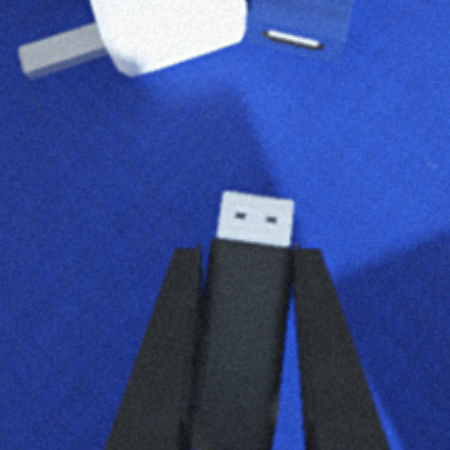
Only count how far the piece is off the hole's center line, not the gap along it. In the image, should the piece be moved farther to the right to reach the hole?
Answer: No

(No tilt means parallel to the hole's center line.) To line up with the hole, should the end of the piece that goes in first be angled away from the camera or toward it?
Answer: away

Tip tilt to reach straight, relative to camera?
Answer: 3.5° away from the camera.

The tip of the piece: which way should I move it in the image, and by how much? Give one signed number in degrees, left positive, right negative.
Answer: -7.3°

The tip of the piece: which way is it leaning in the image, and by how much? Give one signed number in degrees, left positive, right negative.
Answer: 7.3°
